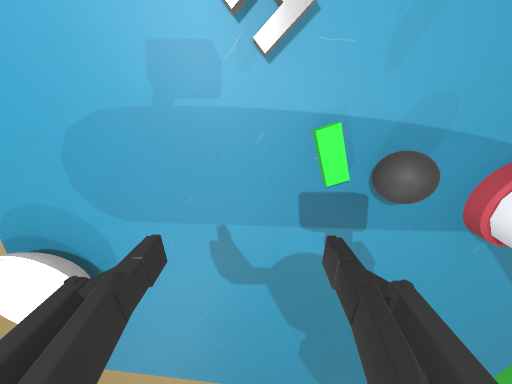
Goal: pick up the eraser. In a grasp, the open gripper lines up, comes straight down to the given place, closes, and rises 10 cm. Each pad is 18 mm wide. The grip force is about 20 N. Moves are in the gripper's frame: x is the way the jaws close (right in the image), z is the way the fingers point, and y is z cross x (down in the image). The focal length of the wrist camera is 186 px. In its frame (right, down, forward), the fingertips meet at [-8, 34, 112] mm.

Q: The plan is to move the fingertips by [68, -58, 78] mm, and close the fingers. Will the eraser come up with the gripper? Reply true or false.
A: true

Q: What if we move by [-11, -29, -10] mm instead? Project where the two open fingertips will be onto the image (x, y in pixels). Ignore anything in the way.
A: [121, 216] and [316, 217]

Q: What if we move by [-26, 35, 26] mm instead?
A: [157, 260] and [274, 261]

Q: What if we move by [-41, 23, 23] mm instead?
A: [132, 251] and [256, 252]

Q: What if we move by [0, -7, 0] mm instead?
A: [162, 239] and [325, 240]
